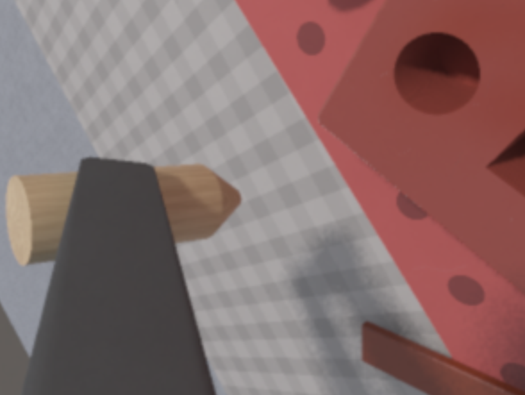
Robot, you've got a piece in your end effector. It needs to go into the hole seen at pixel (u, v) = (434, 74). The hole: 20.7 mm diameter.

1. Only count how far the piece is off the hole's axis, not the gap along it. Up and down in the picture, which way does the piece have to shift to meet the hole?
Up
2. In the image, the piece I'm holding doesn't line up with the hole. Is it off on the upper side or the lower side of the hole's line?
lower
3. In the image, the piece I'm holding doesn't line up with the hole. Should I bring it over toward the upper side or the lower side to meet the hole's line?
upper
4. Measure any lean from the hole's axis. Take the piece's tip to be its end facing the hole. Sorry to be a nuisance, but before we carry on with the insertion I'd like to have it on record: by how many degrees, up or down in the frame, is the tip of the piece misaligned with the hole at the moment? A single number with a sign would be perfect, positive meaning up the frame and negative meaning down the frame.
-19°
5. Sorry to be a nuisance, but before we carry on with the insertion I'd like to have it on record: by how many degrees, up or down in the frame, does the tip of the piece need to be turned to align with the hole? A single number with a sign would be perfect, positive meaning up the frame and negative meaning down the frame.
+19°
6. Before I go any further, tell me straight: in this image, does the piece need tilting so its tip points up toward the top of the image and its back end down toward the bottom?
Yes
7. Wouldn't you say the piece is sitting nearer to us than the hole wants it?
No
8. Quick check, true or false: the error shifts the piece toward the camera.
False
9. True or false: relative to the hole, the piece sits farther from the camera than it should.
True
